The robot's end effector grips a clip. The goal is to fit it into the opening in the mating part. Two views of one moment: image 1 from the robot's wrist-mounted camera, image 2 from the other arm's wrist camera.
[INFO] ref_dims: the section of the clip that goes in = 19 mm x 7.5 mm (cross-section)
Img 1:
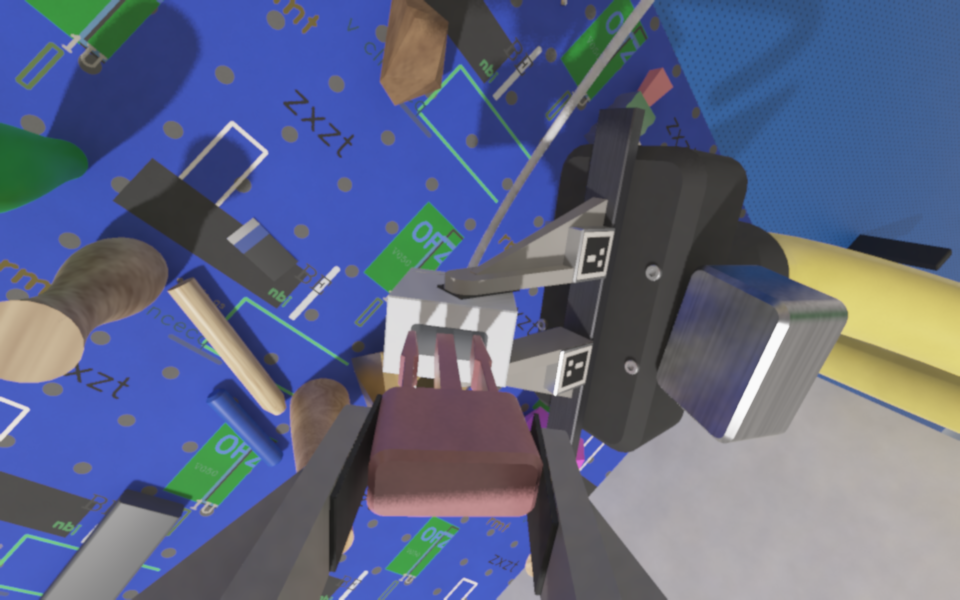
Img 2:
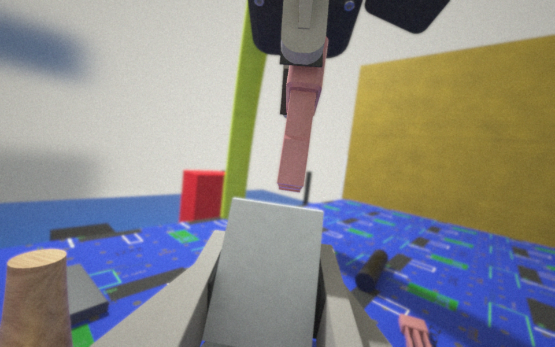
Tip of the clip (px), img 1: (443, 347)
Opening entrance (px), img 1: (448, 343)
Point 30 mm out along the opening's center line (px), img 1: (433, 404)
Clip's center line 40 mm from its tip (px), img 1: (454, 460)
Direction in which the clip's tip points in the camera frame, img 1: [-0.12, -0.30, 0.95]
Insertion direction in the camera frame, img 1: [0.02, -0.28, 0.96]
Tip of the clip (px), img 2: (289, 188)
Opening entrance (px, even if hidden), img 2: (278, 214)
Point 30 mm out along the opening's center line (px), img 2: (291, 125)
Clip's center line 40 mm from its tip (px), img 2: (306, 71)
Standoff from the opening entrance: 8.4 mm
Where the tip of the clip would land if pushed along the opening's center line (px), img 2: (285, 215)
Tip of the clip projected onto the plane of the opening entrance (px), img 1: (446, 334)

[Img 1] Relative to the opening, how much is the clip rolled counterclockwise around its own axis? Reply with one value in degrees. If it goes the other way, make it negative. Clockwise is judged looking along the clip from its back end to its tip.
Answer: 0

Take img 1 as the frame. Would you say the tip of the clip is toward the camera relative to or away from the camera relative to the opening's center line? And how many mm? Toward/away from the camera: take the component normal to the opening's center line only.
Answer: Toward, 2.1 mm

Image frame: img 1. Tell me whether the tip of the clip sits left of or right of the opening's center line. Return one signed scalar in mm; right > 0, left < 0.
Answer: -0.9

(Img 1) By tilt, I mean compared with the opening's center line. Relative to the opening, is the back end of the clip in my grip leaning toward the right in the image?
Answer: Yes

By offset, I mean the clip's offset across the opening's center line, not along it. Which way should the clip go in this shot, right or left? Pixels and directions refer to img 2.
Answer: It should go left.

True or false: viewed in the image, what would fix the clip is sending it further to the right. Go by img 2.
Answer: False
